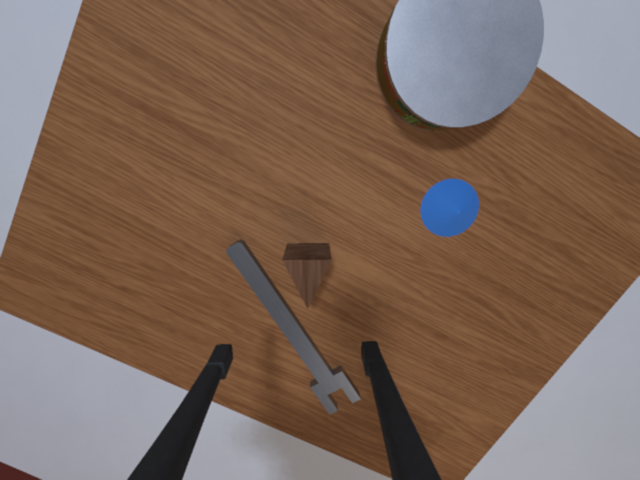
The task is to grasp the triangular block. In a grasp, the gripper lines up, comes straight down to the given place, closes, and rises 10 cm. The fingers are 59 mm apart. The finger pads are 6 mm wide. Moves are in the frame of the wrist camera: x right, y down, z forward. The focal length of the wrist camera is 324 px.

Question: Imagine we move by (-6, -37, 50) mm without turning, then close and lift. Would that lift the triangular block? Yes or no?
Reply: No
